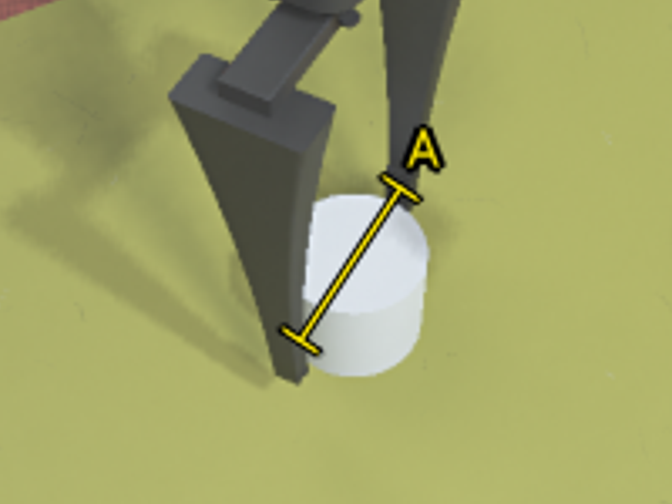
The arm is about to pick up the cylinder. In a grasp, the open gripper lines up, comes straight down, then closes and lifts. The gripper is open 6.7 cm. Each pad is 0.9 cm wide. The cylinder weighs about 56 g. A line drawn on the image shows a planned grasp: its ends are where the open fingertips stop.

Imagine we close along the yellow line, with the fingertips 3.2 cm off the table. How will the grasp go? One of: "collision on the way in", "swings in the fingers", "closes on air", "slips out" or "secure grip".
secure grip
